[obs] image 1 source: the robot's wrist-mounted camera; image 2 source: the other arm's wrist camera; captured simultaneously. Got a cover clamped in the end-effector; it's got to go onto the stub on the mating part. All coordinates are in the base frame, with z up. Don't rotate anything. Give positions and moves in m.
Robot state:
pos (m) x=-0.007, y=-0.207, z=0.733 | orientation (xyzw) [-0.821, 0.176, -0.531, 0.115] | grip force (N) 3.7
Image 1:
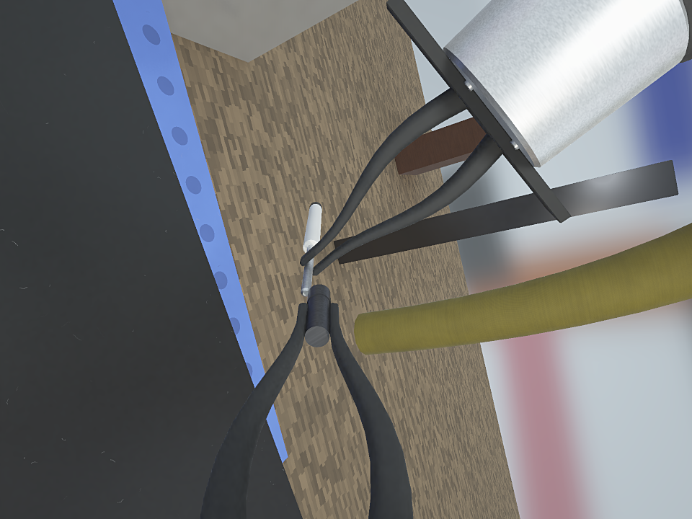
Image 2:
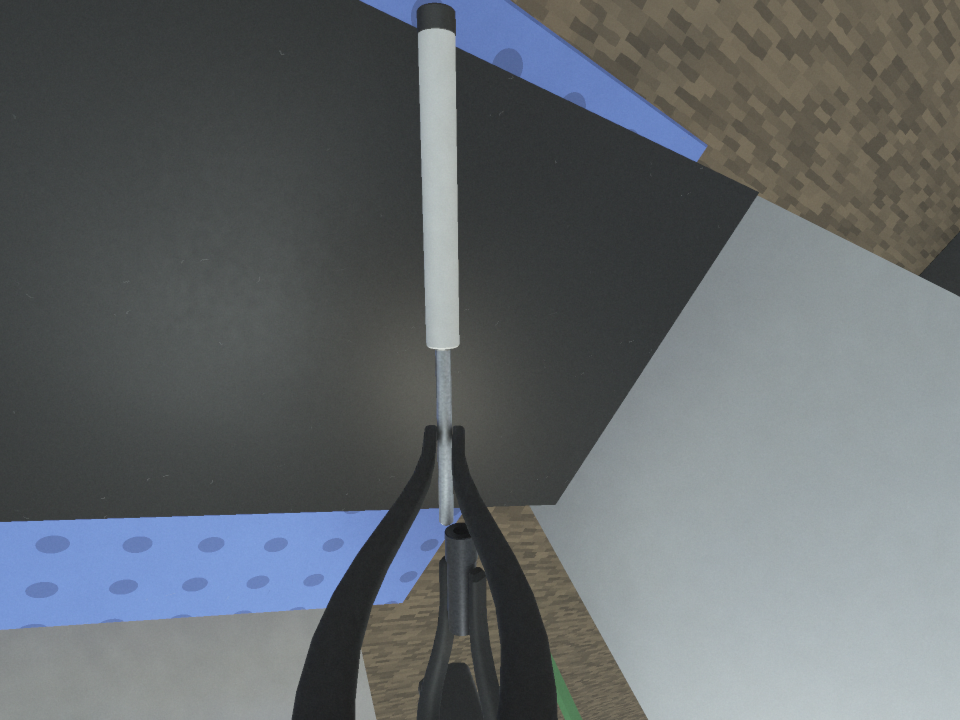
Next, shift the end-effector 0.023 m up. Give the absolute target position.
x=-0.007, y=-0.207, z=0.756
